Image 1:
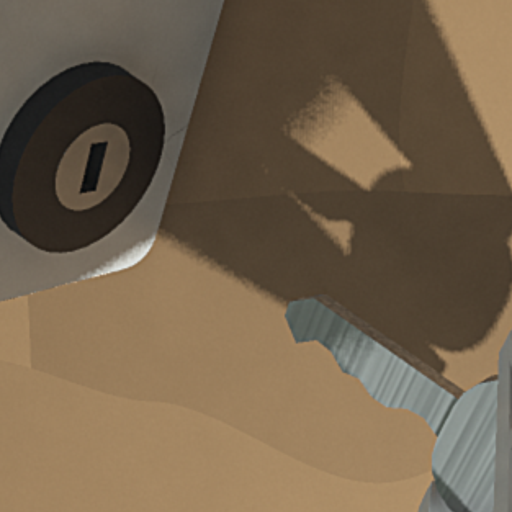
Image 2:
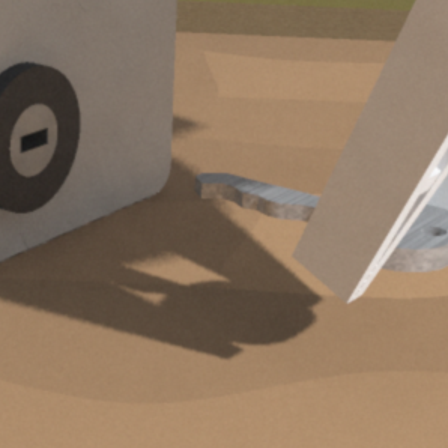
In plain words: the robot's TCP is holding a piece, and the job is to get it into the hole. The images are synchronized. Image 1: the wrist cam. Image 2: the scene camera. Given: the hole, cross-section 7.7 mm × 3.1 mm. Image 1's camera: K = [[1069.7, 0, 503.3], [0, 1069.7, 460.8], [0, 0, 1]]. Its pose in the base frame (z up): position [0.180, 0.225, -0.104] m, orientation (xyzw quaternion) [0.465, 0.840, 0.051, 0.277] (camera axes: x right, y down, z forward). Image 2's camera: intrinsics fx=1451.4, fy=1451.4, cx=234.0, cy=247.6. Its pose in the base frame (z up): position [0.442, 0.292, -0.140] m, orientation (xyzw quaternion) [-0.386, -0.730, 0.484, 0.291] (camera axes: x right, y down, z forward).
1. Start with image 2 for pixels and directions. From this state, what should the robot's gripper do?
It's lined up and straight, so slide it straight in.
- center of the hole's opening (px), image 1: (93, 167)
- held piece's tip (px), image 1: (292, 306)
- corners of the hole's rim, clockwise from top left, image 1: (91, 143), (108, 141), (95, 190), (78, 193)
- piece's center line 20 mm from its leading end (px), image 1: (412, 391)
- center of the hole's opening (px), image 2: (34, 140)
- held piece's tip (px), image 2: (198, 181)
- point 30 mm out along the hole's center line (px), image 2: (171, 175)
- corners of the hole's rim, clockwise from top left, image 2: (20, 136), (47, 127), (47, 143), (20, 153)
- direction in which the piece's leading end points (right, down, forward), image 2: [-0.84, -0.24, 0.49]
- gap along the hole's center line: 36 mm
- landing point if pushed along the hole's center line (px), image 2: (34, 139)
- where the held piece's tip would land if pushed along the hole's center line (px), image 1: (92, 167)
